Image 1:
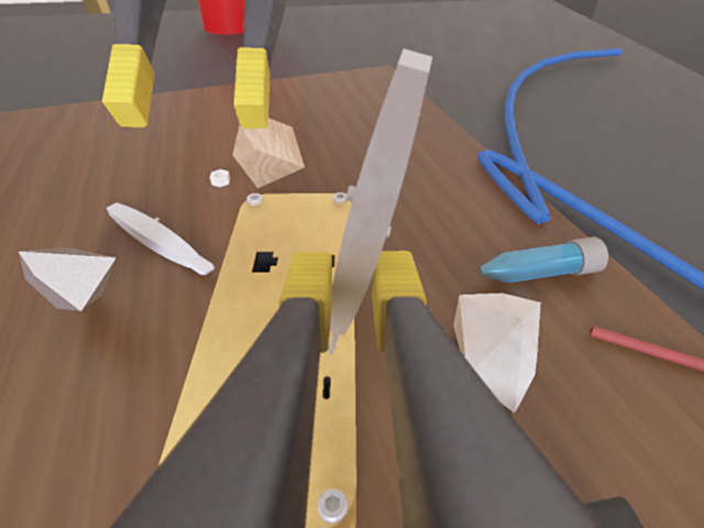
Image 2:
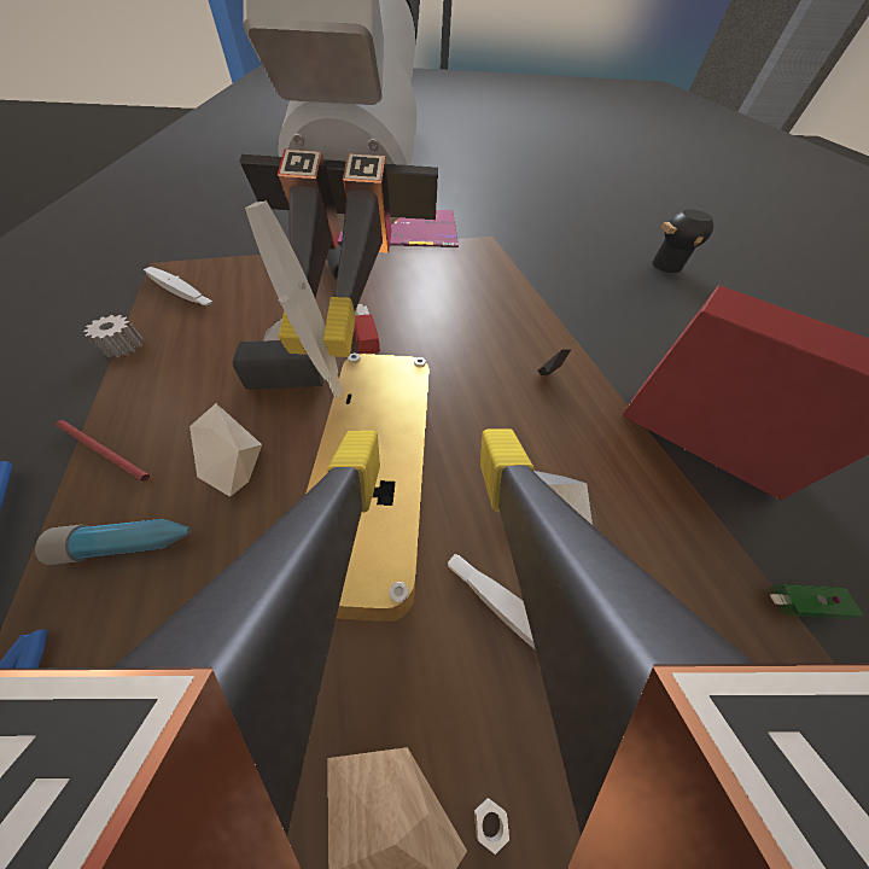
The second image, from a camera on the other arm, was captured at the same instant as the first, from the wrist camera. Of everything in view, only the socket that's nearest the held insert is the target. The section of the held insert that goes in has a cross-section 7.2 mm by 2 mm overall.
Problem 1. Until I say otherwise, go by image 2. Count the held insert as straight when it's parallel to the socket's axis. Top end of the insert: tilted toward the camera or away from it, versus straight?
Away

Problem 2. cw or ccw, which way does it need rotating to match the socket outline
ccw

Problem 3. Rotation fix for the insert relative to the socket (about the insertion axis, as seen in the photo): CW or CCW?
CCW

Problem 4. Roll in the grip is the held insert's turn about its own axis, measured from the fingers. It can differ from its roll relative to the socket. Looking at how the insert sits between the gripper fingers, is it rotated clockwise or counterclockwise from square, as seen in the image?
Clockwise

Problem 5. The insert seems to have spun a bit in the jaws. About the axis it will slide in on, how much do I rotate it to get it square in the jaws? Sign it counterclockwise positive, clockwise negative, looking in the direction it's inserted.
13°

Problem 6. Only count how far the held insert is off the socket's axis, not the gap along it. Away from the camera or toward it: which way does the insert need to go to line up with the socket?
away

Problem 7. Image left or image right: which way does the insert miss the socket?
Image left

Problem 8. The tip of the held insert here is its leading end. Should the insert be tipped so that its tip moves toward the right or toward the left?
Its tip should move toward the left.
